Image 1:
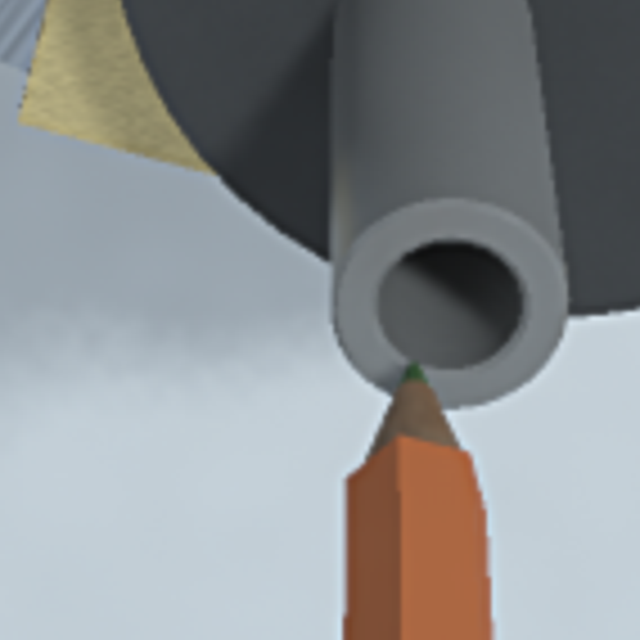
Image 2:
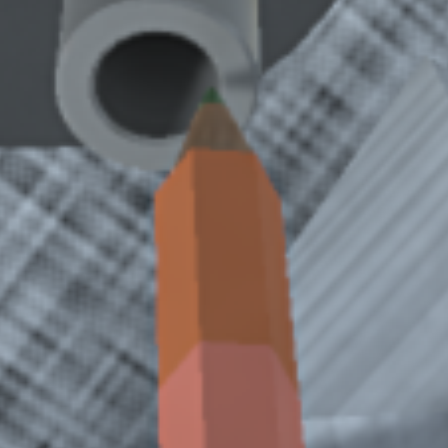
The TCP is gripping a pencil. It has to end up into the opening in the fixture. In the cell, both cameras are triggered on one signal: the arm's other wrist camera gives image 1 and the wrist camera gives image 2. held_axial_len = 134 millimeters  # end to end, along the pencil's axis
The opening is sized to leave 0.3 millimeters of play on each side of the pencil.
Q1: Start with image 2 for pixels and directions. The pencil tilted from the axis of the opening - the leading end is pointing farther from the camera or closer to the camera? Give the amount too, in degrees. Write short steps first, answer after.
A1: Leading end at (211, 92)
30 mm back along its center line: (225, 335)
If it were straight, that would be at (208, 343)
The difference has a component of 8.5 px closer to the camera
At about 13.23 px/mm, that's 8.5 / 13.23 = 0.6 mm
Its back end leans asin(0.6 / 30) = 1° that way, so its leading end points farther from the camera
=> 1 deg farther
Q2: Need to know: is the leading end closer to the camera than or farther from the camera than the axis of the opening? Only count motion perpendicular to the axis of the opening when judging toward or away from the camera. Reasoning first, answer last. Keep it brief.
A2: Image 2: leading end at (211, 92), opening at (157, 88)
Image 1: leading end at (413, 367), opening at (449, 309)
Let g be the gap along the axis, d the offset away from image 2's camera, and s the offset to the right in image 2
s ≈ 3.9 mm
In image 2 it looks 0.1 mm out along the axis: 0.51 g + 0.86 d - 0.02 s = 0.1
In image 1 it looks 3.4 mm out along the axis: 0.47 g - 0.64 d + 0.61 s = 3.4
Solving: g = 1.4 mm, d = -0.6 mm
=> Closer
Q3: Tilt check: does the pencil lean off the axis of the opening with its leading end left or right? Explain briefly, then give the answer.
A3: Leading end at (211, 92)
30 mm back along its center line: (225, 335)
If it were straight, that would be at (208, 343)
The difference has a component of 17.5 px right
At about 16.24 px/mm, that's 17.5 / 16.24 = 1.1 mm
Its back end leans asin(1.1 / 30) = 2° that way, so its leading end points left
=> Left
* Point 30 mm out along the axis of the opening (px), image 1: (466, 575)
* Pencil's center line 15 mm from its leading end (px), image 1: (416, 504)
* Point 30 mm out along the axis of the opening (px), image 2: (145, 335)
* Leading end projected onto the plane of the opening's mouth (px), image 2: (212, 82)
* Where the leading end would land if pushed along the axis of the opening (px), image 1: (413, 356)
